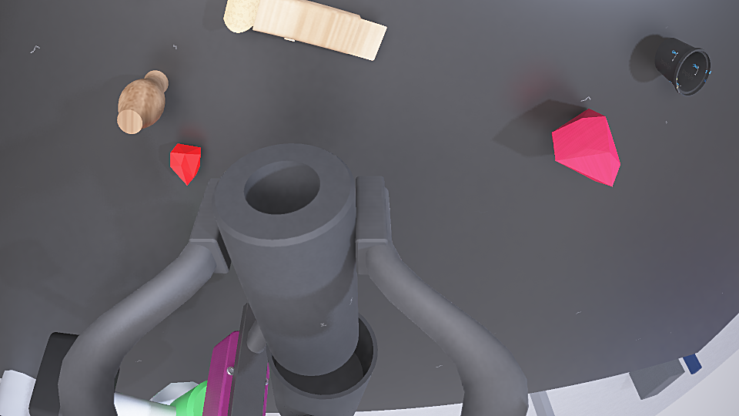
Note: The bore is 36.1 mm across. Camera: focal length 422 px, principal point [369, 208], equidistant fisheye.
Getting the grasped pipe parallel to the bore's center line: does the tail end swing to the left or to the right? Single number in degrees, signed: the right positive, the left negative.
8

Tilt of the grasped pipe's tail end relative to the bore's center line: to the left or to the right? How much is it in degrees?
left, 8 degrees

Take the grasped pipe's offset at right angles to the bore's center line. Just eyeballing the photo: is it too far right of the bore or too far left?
It's too far left.

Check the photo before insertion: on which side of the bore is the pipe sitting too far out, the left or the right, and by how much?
The left, 3.7 mm

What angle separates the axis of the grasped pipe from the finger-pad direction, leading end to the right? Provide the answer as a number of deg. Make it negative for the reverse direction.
0

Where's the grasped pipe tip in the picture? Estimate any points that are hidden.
[312, 333]

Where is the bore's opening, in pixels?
[322, 346]

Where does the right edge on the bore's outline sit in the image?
[373, 350]

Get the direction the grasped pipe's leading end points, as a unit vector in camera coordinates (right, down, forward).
[-0.01, 0.69, 0.73]

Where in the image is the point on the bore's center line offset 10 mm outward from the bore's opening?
[323, 334]

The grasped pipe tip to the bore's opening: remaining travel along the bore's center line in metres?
0.0093 m

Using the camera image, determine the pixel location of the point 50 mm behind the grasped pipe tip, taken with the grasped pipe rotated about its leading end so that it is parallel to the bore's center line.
[319, 238]

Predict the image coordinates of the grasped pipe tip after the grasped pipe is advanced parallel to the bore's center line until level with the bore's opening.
[311, 344]

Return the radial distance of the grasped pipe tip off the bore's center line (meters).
0.0037 m
